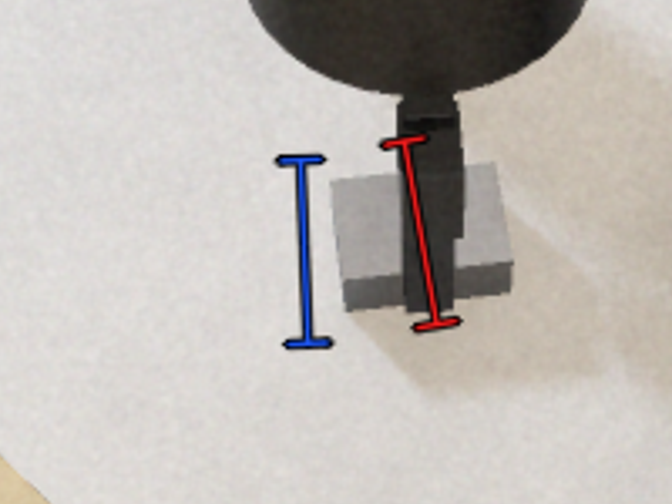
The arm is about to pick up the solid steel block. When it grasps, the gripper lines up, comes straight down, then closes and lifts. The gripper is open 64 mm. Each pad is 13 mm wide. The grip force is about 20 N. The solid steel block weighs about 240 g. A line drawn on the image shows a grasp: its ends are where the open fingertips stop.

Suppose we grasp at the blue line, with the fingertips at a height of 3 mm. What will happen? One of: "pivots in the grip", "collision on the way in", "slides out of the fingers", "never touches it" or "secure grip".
never touches it
